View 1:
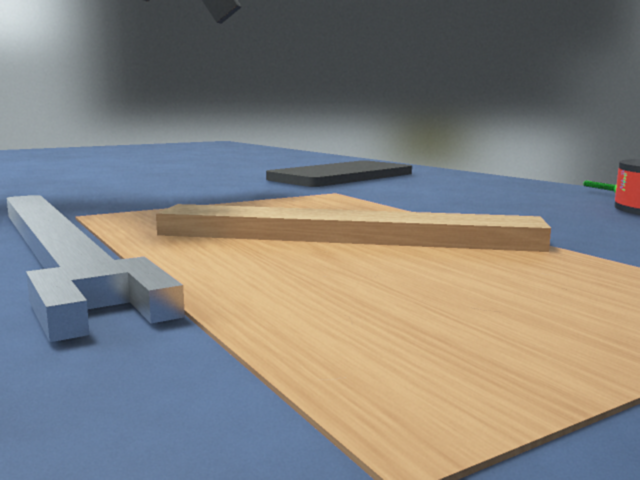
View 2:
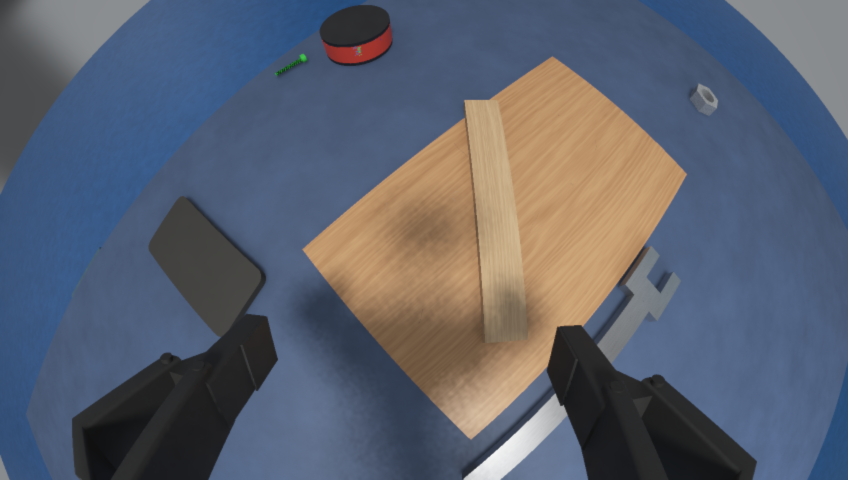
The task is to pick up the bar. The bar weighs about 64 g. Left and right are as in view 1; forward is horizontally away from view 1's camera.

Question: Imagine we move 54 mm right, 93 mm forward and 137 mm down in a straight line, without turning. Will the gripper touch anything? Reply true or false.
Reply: true
